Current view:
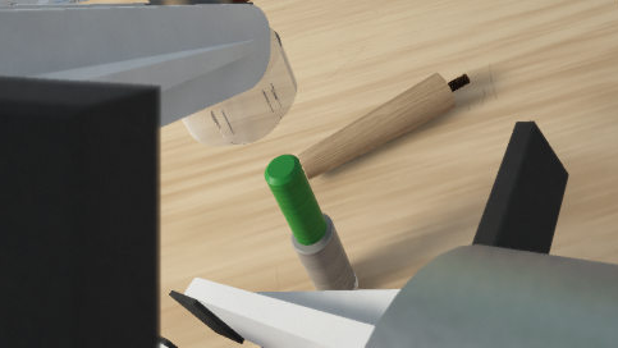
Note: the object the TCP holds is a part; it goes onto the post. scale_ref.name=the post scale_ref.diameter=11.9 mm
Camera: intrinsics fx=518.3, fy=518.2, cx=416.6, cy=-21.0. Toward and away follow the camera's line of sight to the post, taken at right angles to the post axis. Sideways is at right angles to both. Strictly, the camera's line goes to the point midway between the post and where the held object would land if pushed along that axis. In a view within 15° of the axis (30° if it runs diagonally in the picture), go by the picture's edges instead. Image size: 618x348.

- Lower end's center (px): (252, 119)
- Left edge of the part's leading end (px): (222, 135)
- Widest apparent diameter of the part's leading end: 66 px
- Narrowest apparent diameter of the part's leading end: 42 px
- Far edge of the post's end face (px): (276, 157)
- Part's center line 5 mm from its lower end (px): (246, 108)
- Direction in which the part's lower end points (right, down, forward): [0.14, 0.82, 0.56]
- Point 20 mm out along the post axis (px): (261, 126)

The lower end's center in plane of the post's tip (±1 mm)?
No
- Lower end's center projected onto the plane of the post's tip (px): (276, 168)

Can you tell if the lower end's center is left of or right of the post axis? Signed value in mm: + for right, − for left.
-1.6
